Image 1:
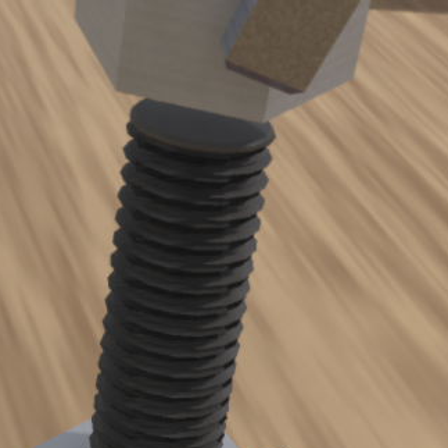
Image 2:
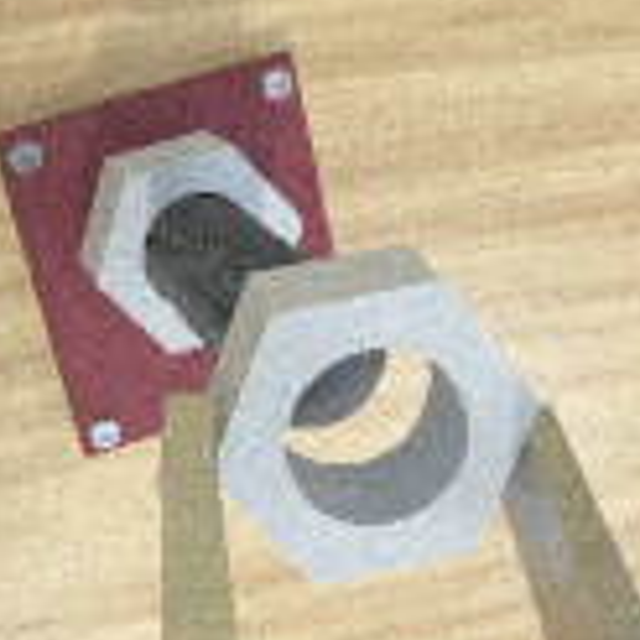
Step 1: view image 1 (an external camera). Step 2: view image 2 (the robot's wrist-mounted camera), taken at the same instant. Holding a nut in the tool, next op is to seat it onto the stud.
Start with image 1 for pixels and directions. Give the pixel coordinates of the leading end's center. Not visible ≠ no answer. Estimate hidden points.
(212, 50)
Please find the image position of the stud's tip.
(202, 117)
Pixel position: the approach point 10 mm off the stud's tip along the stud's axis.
(211, 55)
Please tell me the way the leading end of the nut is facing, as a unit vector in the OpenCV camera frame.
[-0.13, 0.76, 0.64]
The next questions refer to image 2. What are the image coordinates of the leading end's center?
(346, 385)
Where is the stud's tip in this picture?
(319, 360)
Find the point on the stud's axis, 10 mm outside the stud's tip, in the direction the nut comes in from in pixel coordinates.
(344, 383)
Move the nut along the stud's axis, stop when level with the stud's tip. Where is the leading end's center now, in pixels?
(319, 360)
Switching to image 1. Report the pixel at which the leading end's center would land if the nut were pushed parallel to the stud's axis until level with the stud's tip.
(202, 117)
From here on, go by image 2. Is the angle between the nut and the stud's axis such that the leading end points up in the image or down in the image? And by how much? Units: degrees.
down, 1.0°
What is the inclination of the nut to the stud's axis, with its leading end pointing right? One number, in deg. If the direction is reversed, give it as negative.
10.5
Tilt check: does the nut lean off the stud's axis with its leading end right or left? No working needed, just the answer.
right
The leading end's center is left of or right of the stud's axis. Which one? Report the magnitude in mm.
0 mm
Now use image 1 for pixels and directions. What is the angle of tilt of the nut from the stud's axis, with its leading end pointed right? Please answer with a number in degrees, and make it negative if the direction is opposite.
-0.9
